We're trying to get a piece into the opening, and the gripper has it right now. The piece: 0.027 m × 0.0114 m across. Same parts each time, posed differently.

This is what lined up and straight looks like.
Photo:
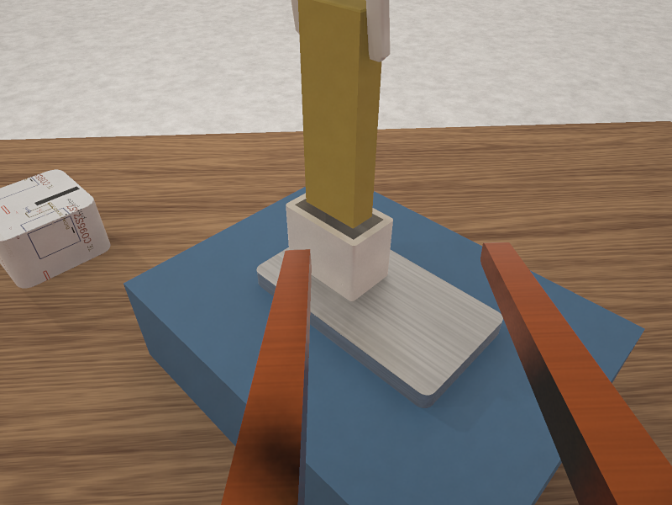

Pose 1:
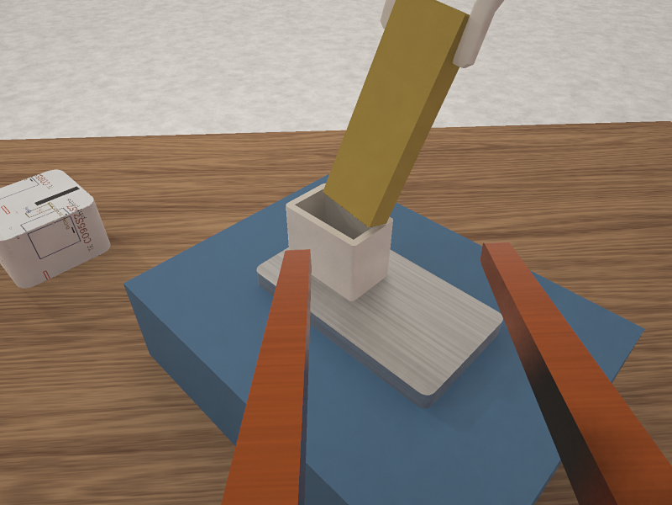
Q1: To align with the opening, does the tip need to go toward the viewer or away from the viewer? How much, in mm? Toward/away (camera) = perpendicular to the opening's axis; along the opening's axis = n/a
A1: 2 mm away

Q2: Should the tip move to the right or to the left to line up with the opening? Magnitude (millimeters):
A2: 6 mm left
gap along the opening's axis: 4 mm

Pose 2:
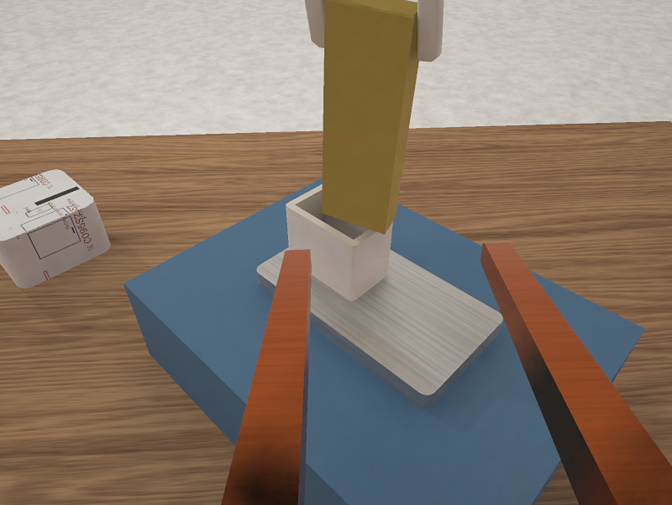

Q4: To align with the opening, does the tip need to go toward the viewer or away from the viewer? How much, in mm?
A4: 9 mm away

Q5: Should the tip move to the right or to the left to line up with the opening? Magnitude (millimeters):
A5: 8 mm left
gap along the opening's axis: 4 mm

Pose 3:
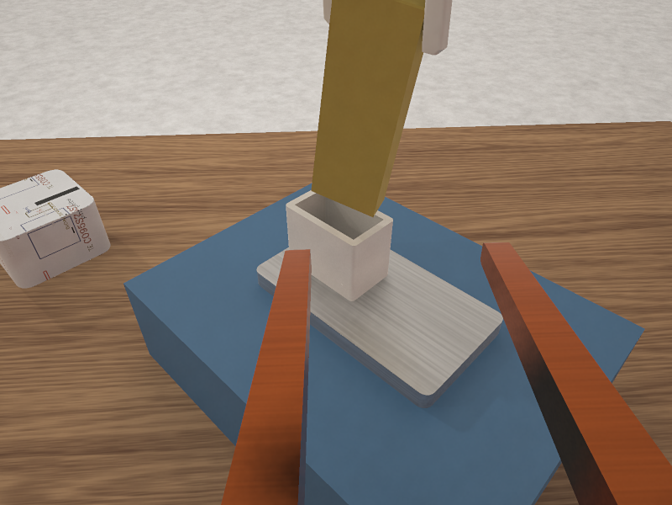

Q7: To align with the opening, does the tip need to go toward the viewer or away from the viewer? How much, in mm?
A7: 4 mm away

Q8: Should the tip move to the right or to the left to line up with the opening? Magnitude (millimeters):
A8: 4 mm left
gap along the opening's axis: 10 mm

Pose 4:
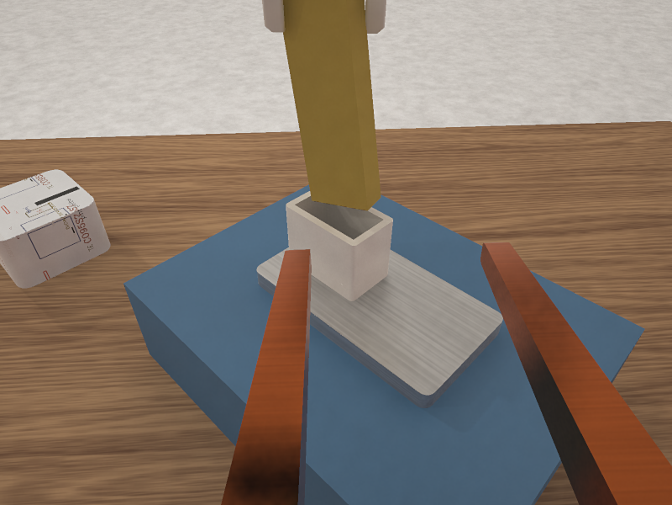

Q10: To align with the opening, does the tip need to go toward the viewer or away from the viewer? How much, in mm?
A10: 3 mm toward

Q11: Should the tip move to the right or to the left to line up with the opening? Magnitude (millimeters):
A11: 3 mm left
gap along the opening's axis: 4 mm

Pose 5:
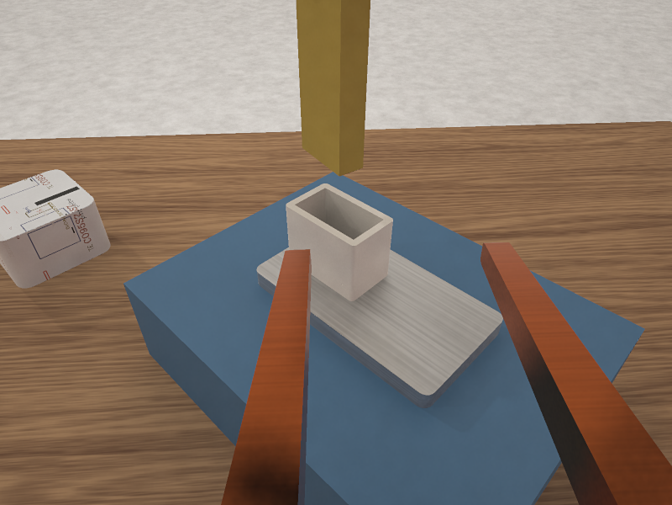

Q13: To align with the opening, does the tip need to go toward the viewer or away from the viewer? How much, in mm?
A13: 9 mm toward

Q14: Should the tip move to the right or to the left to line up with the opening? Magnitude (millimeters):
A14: 3 mm right
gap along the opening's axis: 20 mm

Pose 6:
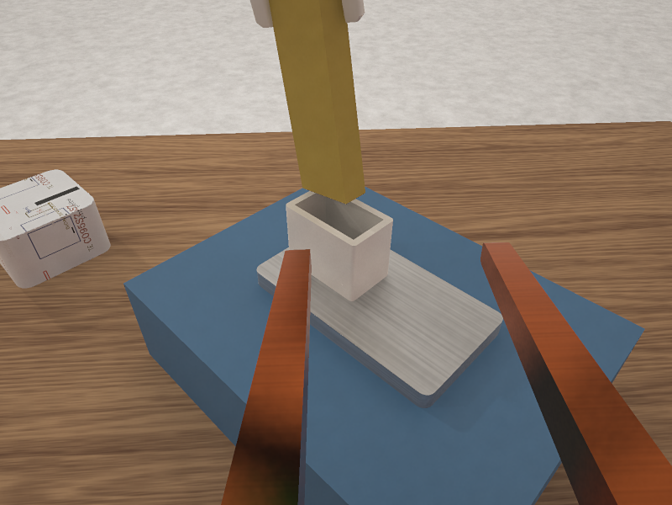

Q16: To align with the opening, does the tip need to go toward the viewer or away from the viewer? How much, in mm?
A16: 8 mm toward

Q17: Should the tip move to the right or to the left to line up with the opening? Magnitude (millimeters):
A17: 2 mm right
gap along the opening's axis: 5 mm

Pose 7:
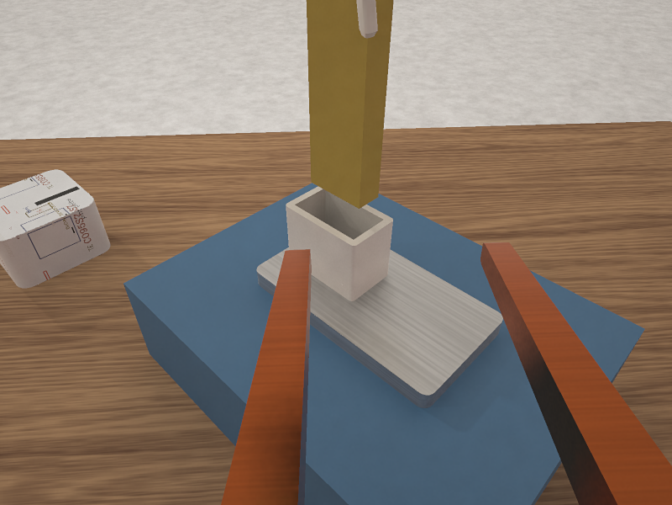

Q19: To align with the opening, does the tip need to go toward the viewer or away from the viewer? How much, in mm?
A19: 3 mm toward

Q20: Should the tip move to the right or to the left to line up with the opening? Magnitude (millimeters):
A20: 2 mm left
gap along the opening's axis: 9 mm
